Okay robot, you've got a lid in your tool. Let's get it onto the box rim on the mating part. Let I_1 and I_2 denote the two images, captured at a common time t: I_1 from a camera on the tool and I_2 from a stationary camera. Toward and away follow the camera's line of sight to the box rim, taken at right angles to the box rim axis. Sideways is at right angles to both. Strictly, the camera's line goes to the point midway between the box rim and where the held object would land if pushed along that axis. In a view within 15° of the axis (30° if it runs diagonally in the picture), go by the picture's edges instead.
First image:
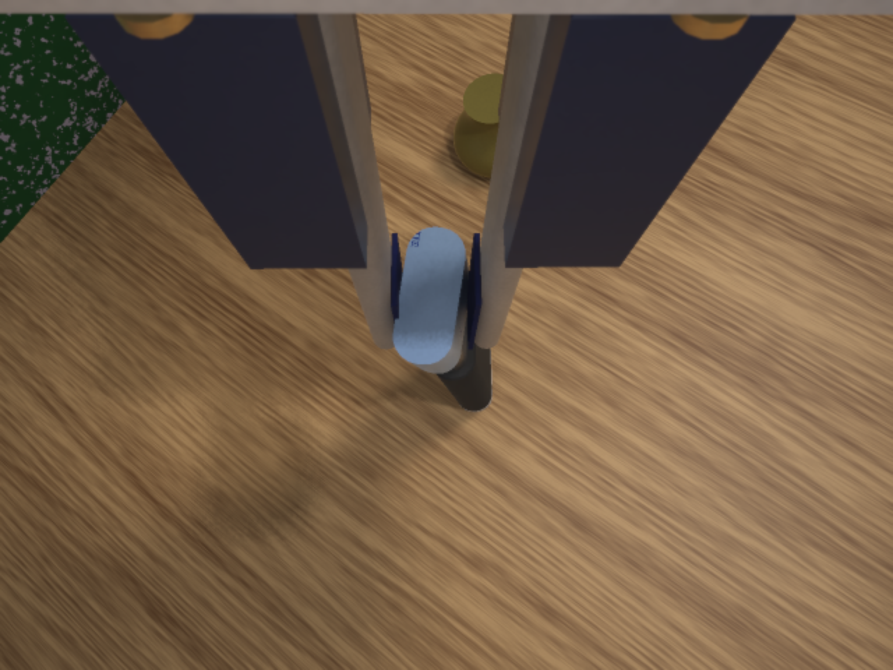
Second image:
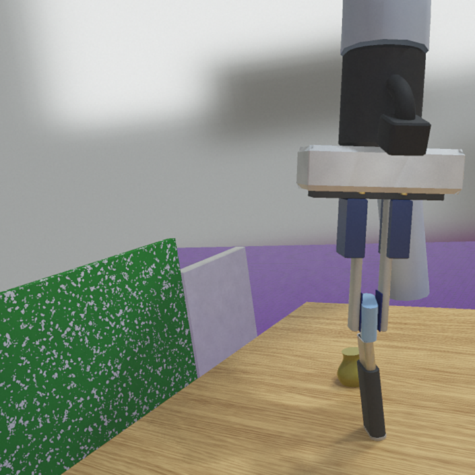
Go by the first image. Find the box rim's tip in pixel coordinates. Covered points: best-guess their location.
[439, 305]
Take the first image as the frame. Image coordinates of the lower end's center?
[441, 317]
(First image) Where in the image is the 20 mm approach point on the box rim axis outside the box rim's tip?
[426, 278]
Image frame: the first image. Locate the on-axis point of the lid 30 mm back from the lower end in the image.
[430, 296]
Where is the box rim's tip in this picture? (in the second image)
[364, 337]
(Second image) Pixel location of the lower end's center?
[367, 334]
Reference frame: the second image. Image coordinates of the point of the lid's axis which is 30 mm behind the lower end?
[368, 302]
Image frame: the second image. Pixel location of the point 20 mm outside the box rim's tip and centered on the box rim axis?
[362, 315]
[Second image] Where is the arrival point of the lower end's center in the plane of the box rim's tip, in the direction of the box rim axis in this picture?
[368, 339]
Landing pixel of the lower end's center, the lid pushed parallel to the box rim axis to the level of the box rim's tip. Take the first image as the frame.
[444, 322]
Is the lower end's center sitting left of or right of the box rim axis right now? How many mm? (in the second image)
Right, 2.6 mm
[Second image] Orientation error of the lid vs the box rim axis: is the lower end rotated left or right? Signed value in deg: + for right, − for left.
-6
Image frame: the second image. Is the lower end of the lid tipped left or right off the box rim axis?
Left
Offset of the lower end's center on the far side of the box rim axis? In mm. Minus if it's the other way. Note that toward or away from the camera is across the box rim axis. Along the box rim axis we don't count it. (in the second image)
-4.5
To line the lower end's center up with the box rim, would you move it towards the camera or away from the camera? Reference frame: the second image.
Away
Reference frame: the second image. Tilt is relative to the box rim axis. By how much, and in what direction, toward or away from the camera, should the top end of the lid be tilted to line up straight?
8° away from the camera
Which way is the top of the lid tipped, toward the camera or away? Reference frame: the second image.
toward
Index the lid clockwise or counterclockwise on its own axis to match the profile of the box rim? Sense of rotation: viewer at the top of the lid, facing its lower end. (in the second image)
Counterclockwise
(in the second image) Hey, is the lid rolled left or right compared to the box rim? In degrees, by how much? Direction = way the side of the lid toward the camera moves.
Left, 10 deg
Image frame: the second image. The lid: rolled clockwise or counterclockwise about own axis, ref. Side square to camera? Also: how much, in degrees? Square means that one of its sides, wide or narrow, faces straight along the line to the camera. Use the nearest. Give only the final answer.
Counterclockwise, 8 deg
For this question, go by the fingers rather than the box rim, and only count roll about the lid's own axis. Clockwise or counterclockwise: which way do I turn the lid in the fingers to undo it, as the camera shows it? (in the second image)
counterclockwise
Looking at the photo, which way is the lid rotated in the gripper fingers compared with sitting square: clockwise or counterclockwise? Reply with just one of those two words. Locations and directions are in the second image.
clockwise
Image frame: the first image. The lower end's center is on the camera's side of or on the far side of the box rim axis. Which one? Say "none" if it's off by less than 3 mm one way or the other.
Camera's side
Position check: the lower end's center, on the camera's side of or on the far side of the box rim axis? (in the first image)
Camera's side
